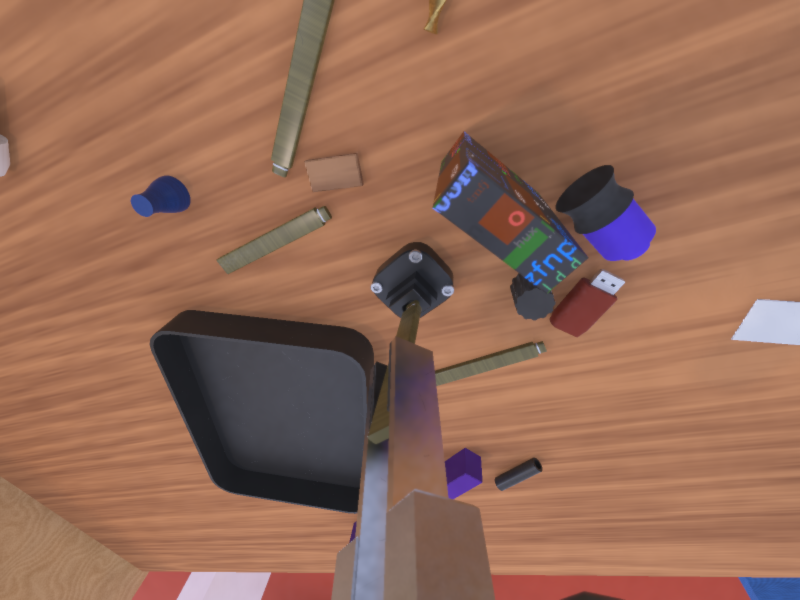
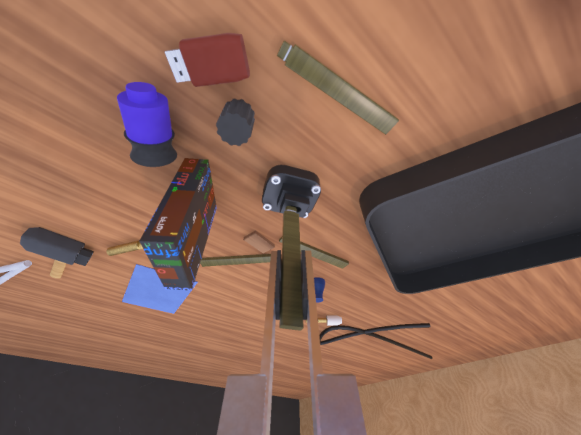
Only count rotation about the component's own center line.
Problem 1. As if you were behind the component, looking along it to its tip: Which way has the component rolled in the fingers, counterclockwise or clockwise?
Clockwise
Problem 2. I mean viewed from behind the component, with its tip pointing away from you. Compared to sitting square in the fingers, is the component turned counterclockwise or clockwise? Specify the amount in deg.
17.9 deg clockwise
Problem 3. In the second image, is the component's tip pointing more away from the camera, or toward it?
Away
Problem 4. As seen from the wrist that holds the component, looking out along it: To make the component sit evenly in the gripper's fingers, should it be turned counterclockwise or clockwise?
Counterclockwise
